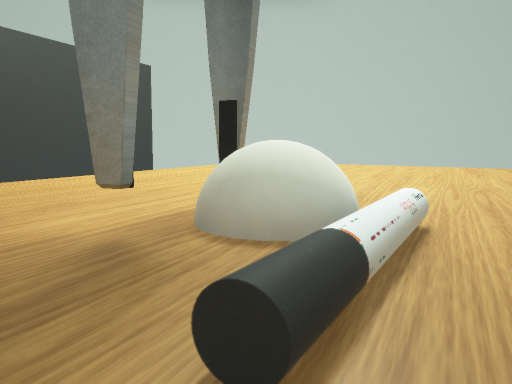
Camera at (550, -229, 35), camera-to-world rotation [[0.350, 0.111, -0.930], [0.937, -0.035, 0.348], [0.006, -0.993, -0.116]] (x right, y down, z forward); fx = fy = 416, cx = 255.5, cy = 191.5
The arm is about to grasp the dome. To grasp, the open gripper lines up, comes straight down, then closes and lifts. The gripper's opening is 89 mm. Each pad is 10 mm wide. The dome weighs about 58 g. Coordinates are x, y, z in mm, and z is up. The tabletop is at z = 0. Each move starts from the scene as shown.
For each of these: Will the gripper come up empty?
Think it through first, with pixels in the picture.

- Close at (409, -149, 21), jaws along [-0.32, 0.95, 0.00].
Open fingertips: (228, 187) and (389, 175)
Their height above the table: 21 mm
Way in: clear.
The fingers overlap it by 8 mm from their tips.
They meet a corner or a slope.
That's too steep for friction to hold.
Answer: Yes.

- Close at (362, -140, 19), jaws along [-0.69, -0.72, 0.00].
Open fingertips: (213, 173) and (385, 179)
Their height above the table: 19 mm
Way in: clear.
The fingers overlap it by 10 mm from their tips.
They meet a corner or a slope.
That's too steep for friction to hold.
Answer: Yes.
